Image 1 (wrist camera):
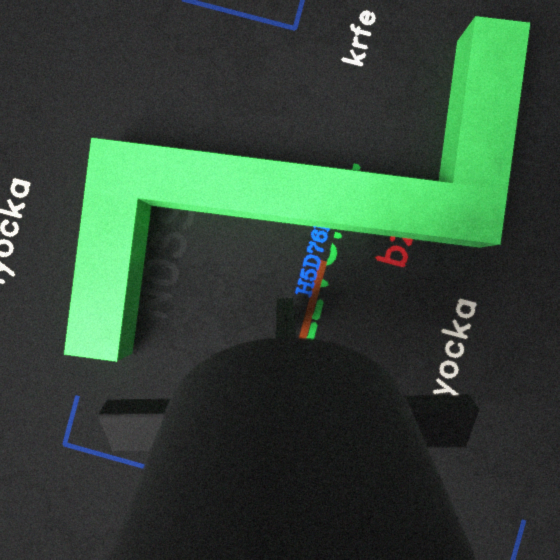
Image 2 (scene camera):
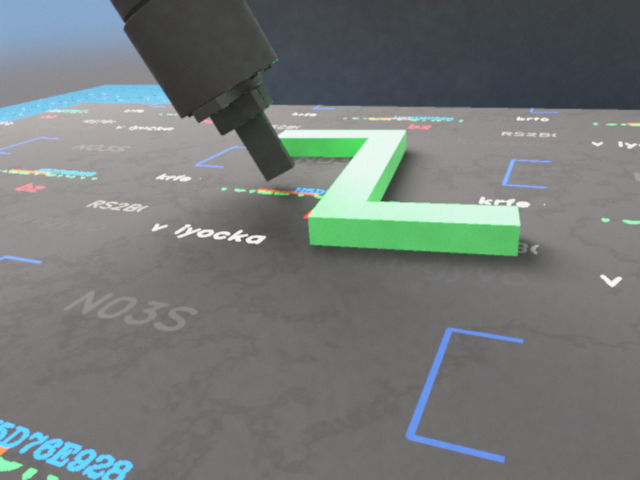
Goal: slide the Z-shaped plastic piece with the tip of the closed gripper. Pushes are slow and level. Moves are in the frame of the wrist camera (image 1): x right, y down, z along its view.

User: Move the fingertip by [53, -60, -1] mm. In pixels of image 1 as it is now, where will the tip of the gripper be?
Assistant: [413, 172]

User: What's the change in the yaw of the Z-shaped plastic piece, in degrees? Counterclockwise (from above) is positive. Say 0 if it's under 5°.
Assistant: 15

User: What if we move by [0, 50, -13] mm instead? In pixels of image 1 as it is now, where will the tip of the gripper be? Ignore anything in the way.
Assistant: [286, 455]

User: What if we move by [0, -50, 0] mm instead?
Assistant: [285, 196]

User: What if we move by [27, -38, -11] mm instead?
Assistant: [356, 222]

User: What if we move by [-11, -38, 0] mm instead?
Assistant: [260, 227]

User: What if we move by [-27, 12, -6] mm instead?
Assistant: [218, 349]
